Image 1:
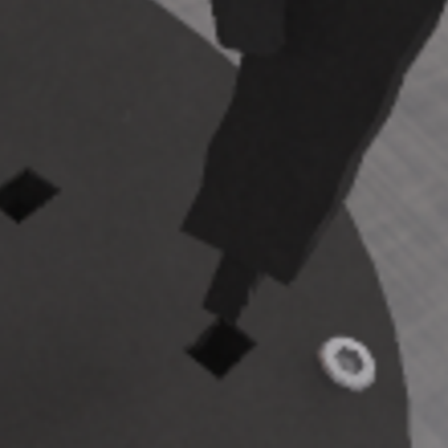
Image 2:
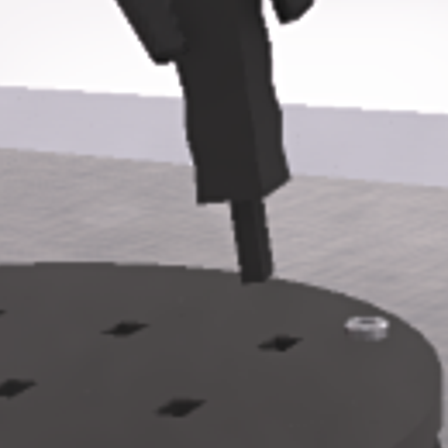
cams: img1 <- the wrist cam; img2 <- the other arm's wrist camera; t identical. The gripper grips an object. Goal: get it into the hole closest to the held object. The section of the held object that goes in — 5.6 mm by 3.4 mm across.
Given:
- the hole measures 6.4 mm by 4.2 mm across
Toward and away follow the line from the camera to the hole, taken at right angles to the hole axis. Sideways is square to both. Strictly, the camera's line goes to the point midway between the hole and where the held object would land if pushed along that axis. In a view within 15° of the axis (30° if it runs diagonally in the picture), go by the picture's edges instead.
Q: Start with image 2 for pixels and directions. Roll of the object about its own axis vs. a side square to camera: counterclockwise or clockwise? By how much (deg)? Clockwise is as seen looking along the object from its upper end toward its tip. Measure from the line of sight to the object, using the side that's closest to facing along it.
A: Unclear from this view: probably between 30° clockwise and 11° counterclockwise. I'd look again from closer, or from another side.
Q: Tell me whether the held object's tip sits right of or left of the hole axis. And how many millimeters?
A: 2.6 mm left
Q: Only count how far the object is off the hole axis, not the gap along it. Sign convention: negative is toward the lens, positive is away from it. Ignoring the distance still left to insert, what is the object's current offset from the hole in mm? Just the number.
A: -2.4
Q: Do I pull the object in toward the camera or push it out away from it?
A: Push it out away from the camera, 2.4 mm.
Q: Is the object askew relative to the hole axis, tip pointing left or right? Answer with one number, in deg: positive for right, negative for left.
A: 6
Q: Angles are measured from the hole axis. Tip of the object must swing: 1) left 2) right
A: 1
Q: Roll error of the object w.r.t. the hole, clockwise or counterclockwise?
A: Counterclockwise
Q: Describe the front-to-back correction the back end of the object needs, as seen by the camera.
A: Leaning toward the camera
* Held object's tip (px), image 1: (229, 298)
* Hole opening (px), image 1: (221, 346)
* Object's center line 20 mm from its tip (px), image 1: (295, 147)
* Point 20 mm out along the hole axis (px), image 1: (301, 229)
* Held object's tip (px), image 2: (258, 278)
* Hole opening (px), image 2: (279, 343)
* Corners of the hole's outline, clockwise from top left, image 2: (257, 347), (275, 336), (301, 338), (283, 350)
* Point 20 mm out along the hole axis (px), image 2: (273, 209)
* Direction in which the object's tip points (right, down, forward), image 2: [0.13, 0.96, 0.23]
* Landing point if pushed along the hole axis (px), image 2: (261, 348)
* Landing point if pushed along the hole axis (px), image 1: (192, 356)
